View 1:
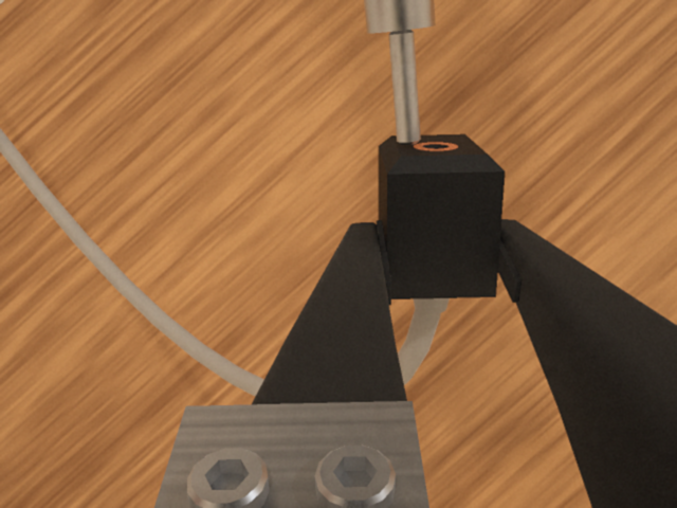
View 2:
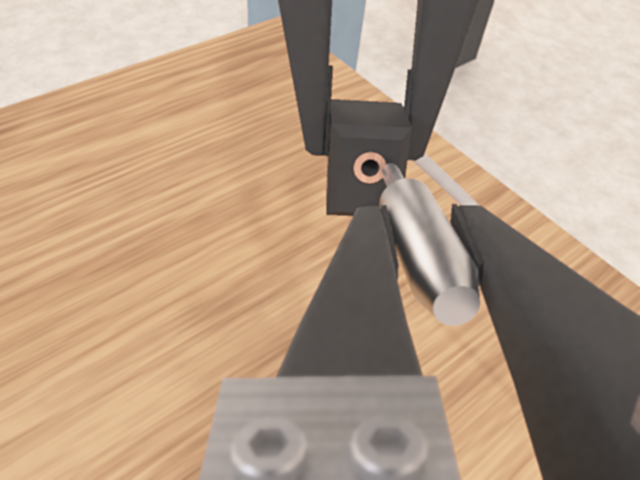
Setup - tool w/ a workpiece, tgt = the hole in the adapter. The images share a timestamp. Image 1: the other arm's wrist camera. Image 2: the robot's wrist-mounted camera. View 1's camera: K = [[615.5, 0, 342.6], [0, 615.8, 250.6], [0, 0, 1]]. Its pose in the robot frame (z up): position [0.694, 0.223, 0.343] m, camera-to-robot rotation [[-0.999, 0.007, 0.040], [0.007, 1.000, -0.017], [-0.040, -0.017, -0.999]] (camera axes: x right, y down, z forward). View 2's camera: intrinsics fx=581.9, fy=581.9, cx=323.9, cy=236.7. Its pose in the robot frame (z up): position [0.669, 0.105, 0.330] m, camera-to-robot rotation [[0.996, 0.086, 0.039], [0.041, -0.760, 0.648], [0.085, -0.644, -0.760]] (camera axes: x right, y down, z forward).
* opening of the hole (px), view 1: [435, 146]
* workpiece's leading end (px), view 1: [408, 143]
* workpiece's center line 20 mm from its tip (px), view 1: [399, 15]
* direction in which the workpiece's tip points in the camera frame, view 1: [0.11, 0.93, 0.36]
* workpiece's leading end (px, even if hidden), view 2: [389, 170]
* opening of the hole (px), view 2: [370, 167]
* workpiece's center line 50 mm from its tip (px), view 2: [448, 289]
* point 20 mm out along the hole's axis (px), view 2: [376, 204]
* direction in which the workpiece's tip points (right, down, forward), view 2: [-0.08, -0.46, 0.88]
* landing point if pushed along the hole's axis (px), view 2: [389, 169]
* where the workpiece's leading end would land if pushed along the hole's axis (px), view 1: [408, 147]

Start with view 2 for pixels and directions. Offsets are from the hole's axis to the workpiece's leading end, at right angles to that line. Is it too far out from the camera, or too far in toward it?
Too far out from the camera, 1.5 mm.

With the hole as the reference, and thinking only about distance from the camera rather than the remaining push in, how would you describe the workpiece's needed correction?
Closer to the camera

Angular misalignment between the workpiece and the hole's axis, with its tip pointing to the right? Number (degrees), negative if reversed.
-5

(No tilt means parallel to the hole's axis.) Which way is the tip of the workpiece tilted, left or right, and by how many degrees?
Left, 5 degrees

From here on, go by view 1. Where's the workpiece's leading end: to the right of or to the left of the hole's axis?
left

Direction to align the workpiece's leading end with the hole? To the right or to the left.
right
